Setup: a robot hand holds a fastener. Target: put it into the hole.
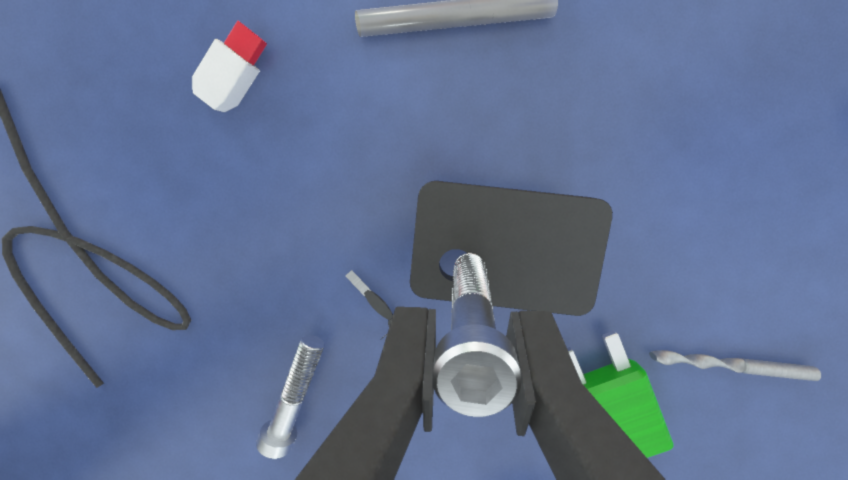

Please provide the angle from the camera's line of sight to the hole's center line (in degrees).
15
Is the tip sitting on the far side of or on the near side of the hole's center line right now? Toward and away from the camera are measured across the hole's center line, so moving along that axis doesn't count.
Far side
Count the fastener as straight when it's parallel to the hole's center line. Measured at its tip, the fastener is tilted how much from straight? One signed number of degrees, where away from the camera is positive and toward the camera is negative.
-6°
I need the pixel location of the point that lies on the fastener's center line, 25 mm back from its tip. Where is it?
(471, 298)
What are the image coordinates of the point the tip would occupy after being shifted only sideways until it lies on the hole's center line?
(455, 266)
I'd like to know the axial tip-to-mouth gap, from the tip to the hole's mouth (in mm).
1
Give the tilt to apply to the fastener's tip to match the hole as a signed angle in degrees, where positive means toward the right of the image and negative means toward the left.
-3°
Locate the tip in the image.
(469, 267)
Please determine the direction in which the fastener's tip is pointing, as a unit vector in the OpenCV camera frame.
[0.08, -0.30, 0.95]
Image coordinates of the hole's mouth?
(455, 265)
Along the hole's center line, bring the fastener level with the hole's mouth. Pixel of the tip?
(469, 266)
